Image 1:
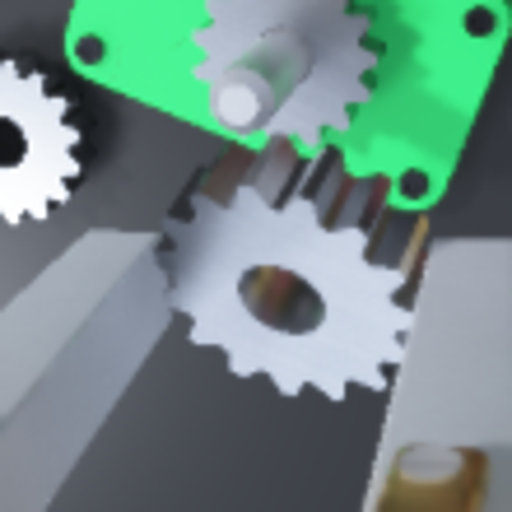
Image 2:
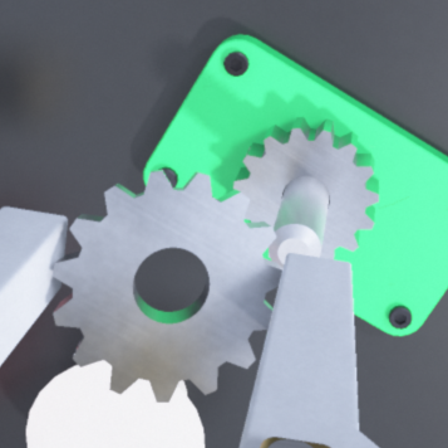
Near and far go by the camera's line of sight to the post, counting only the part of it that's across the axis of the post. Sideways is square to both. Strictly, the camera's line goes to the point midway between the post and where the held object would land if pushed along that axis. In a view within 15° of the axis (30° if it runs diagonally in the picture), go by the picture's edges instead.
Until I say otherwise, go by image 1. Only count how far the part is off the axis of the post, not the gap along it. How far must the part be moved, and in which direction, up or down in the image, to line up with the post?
8 mm up

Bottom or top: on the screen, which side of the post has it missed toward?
bottom

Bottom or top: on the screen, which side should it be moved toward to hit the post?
top

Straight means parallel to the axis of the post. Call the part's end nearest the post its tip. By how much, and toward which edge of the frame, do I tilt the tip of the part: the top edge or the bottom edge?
18° toward the bottom edge

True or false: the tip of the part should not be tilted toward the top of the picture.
True

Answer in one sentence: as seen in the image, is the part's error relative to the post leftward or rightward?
Its error is rightward.

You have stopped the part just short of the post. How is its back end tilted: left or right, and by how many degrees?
Left, 10°

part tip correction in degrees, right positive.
-10
